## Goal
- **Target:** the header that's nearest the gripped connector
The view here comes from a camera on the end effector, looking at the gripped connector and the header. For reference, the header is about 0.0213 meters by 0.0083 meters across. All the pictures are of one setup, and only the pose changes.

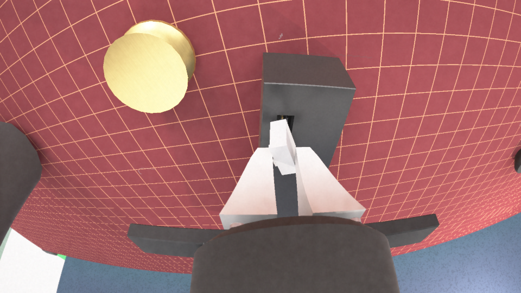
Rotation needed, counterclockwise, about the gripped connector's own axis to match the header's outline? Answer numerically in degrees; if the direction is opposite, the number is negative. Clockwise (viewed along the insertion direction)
-21
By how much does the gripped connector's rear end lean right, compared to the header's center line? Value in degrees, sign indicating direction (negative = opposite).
-3
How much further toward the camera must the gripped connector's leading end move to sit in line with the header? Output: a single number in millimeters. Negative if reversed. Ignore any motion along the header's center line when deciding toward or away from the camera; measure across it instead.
0.1
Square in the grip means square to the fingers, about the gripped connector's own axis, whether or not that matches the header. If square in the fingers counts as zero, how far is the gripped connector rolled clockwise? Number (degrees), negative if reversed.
-18
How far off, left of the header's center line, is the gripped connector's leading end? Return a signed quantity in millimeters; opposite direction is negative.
0.1

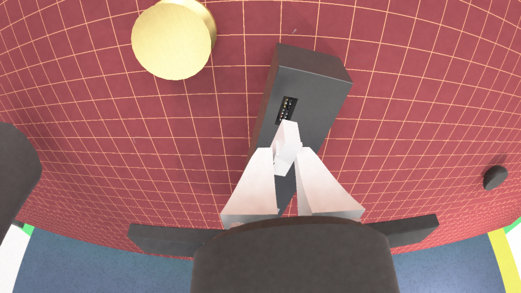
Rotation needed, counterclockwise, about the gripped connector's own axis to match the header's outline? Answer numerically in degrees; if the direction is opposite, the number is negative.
4
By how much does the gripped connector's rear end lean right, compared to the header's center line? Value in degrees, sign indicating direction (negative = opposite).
1
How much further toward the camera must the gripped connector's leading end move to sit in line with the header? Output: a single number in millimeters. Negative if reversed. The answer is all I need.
-2.7
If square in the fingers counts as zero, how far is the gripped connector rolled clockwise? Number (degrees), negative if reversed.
17
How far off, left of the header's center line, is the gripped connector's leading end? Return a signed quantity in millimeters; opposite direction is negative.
2.8

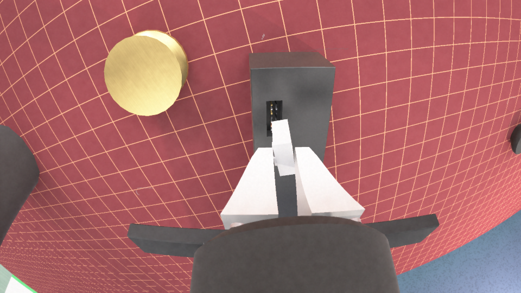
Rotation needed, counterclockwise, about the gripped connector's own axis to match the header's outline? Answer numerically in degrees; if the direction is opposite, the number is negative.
-11
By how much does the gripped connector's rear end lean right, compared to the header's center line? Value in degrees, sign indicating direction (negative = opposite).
-6
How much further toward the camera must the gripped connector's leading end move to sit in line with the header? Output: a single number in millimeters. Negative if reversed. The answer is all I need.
4.6
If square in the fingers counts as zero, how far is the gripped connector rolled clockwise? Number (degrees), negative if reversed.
-11
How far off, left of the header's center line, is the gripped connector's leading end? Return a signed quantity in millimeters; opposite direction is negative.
-2.0

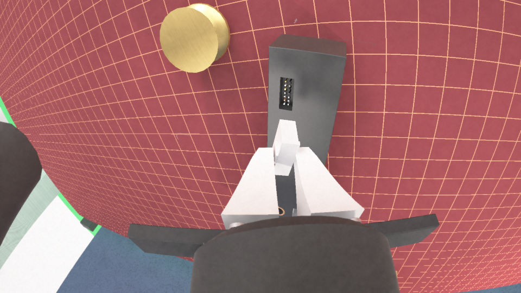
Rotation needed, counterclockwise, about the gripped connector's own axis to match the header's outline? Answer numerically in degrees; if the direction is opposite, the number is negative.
10
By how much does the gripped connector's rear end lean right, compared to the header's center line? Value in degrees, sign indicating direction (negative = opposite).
19
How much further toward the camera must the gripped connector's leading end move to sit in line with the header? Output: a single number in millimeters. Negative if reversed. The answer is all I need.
5.1
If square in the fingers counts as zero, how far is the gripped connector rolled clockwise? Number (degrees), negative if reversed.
10
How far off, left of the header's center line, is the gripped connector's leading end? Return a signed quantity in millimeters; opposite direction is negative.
-7.2
